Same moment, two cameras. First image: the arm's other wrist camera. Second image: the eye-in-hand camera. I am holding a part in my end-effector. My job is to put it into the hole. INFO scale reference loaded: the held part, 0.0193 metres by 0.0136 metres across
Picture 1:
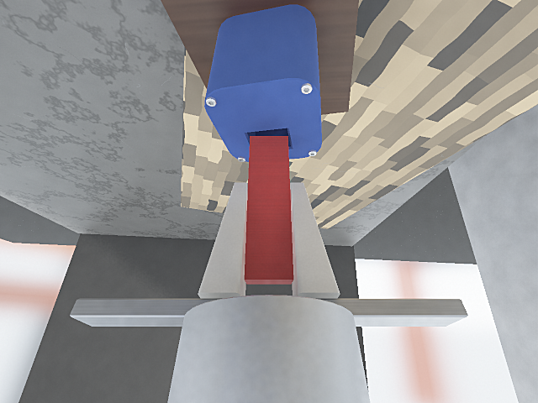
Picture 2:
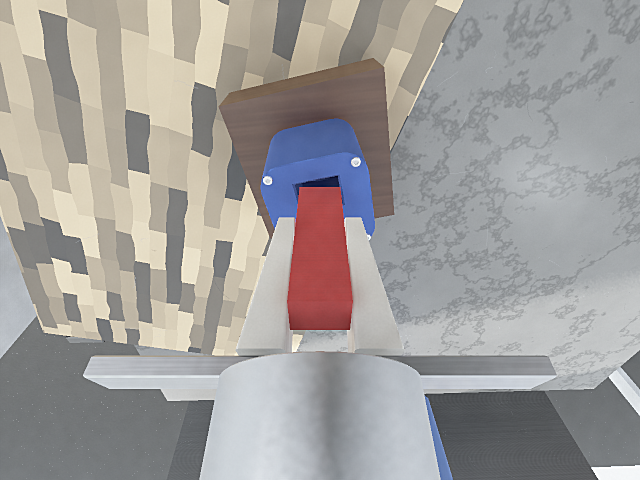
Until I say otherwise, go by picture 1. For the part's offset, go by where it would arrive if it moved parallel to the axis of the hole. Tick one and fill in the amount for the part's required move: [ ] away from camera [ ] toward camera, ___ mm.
Away from camera, 0.9 mm
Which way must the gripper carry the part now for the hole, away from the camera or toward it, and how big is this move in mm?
Away from the camera, 0.9 mm.
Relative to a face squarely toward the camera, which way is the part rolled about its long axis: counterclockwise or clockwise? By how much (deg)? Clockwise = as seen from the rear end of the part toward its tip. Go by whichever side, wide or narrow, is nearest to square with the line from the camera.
0°
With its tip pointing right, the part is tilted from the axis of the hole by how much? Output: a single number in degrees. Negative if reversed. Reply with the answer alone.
-2
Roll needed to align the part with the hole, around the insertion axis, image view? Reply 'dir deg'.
ccw 12
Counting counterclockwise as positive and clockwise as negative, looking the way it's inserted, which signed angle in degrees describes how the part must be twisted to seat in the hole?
12°
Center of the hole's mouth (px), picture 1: (269, 141)
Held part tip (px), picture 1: (269, 144)
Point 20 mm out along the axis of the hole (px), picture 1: (267, 173)
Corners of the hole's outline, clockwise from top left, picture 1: (246, 133), (287, 129), (290, 148), (254, 151)
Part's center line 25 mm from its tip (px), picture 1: (269, 186)
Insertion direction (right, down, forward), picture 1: [0.04, -0.90, 0.42]
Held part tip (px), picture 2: (319, 199)
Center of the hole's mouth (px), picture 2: (319, 194)
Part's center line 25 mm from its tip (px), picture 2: (319, 229)
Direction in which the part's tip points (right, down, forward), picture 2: [0.00, -0.61, 0.79]
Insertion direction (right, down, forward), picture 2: [-0.04, -0.62, 0.79]
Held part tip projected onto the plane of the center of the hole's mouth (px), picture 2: (319, 196)
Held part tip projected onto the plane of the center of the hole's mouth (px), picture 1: (269, 140)
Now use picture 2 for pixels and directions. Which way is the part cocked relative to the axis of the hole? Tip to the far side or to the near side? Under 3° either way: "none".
none
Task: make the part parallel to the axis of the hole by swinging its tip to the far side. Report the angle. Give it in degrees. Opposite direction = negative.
0
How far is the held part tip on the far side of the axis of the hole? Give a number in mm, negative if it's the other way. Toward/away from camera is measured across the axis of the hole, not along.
1.0
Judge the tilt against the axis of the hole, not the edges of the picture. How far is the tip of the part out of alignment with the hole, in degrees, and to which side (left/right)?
2 degrees, right
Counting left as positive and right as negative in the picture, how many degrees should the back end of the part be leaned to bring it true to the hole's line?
-2°
